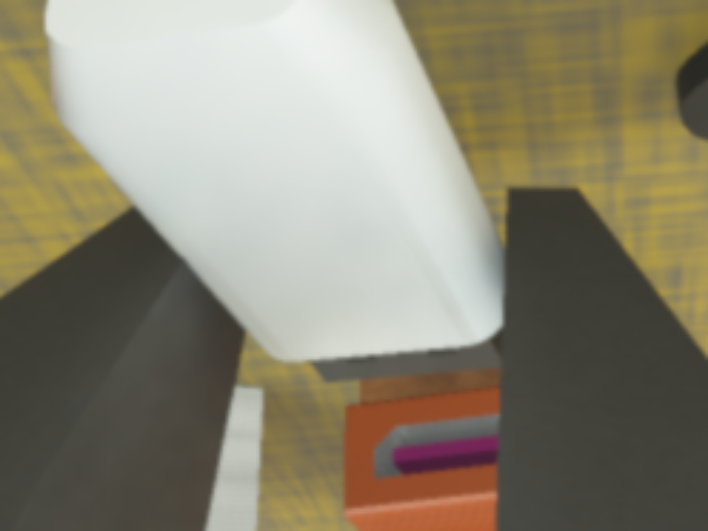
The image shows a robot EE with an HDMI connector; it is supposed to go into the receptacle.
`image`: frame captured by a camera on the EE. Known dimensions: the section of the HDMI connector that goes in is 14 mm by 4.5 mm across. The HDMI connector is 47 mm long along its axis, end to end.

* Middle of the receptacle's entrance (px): (448, 444)
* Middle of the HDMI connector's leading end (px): (416, 348)
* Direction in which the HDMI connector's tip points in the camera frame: [0.19, 0.51, 0.84]
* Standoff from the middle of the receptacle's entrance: 23.5 mm
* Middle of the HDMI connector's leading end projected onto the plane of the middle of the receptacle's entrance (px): (482, 451)
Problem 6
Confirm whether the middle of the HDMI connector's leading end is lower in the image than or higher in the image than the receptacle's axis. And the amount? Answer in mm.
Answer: 0.9 mm lower
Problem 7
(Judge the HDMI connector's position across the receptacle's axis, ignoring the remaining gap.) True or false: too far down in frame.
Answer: True
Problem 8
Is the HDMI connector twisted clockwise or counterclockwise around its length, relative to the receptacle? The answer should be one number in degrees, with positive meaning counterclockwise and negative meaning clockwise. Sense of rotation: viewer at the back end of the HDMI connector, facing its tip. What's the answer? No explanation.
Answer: -2
